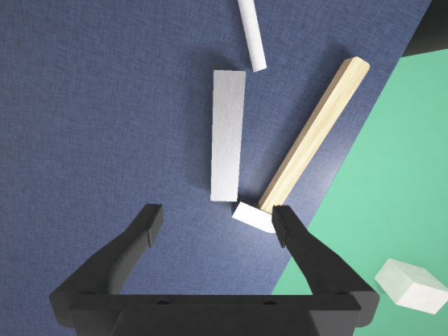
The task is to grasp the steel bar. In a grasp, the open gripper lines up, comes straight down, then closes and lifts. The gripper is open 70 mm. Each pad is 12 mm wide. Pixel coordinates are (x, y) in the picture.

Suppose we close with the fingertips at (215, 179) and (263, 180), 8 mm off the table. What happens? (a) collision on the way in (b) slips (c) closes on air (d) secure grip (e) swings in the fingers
a
